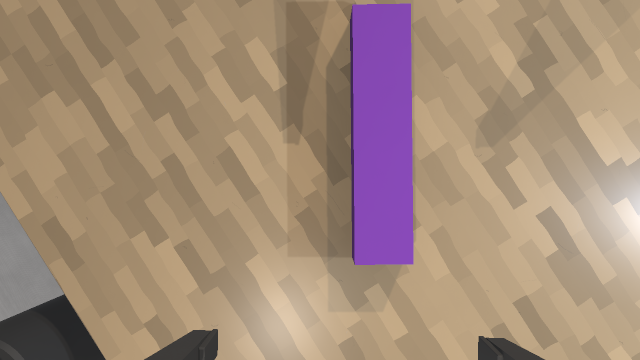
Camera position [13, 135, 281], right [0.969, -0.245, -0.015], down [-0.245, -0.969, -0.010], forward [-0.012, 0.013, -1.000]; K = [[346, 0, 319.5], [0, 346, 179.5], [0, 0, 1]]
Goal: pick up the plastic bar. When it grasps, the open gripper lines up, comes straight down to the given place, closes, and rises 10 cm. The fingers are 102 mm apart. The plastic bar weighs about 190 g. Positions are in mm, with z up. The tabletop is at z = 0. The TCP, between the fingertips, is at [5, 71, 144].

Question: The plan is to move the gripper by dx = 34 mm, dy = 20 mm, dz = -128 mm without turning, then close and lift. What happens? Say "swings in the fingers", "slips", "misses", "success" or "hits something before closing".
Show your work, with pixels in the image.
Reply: Open fingertips: [306, 229] and [440, 232]
Their height above the table: 16 mm
Way in: clear.
The fingers overlap it by 9 mm from their tips.
Width at the pads: 42 mm
Once gripped, the pads press on it head-on.
Weight: about 190 g
Center of mass: [380, 136], 73 mm horizontally from the middle of where it's gripped
The pads can hold that.
Answer: success
